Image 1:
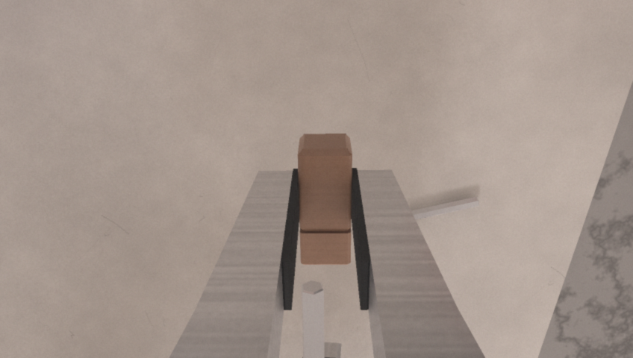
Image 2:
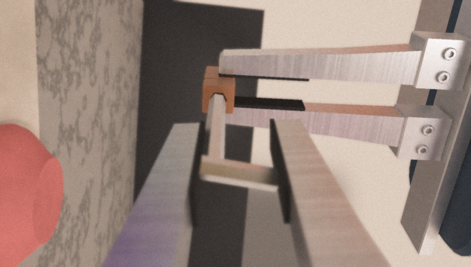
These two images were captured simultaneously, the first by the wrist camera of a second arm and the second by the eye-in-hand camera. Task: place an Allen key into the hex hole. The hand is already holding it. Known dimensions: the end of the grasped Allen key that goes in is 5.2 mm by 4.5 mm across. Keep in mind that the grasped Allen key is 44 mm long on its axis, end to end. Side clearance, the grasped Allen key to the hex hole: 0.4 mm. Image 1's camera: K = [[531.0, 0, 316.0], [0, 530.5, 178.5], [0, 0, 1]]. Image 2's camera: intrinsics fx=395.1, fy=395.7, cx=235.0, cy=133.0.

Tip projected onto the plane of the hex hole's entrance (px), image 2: (218, 91)
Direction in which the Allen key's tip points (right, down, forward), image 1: [-0.01, -0.92, -0.39]
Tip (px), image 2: (217, 100)
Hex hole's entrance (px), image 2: (218, 100)
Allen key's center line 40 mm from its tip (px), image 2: (212, 165)

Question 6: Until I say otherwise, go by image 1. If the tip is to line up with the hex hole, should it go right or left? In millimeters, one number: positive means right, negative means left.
+2.9

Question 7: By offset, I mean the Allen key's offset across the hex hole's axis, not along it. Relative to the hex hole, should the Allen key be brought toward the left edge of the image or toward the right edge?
It should be brought toward the right edge.
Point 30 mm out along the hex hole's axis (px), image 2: (215, 139)
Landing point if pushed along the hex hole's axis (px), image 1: (311, 251)
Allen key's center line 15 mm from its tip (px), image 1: (313, 343)
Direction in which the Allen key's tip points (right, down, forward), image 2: [-0.01, -0.43, 0.90]
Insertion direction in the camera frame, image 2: [-0.01, -0.43, 0.90]
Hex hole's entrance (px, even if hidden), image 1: (325, 251)
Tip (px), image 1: (312, 286)

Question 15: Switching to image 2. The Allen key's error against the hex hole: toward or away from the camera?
Toward
